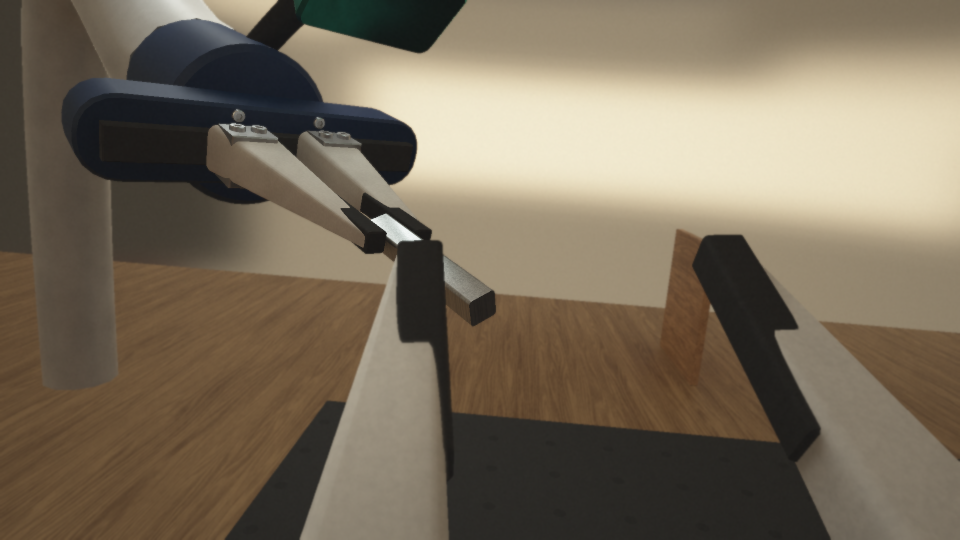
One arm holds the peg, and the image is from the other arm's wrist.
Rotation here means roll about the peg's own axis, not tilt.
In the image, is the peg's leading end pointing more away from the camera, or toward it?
Toward
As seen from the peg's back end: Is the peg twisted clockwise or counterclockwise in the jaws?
Clockwise
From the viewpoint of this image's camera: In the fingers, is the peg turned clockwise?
No
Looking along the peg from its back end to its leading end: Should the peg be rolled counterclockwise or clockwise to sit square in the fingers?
Counterclockwise
